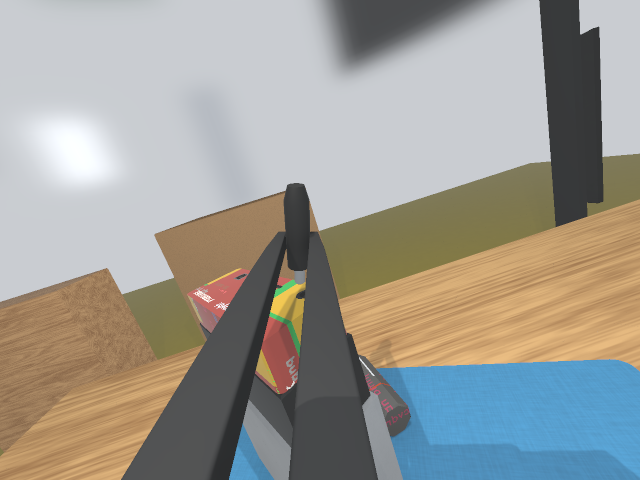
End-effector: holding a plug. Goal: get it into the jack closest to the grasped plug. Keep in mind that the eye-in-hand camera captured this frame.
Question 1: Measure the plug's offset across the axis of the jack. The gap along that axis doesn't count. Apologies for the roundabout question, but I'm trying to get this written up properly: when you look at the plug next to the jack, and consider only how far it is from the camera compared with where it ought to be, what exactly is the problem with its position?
It's too far from the camera
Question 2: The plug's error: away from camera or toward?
Away from the camera.
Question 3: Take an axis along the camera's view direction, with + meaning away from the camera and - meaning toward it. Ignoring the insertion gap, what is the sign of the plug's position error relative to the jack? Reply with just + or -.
+
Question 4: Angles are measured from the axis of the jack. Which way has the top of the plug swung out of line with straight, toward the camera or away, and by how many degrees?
Toward the camera, 15.3°
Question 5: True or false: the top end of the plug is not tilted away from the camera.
True
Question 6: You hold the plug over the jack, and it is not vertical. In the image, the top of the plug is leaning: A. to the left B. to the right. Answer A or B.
B
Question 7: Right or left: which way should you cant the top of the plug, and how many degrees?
Left, 13.7 degrees
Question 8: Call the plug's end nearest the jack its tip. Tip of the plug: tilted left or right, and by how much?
Left by 13.7°
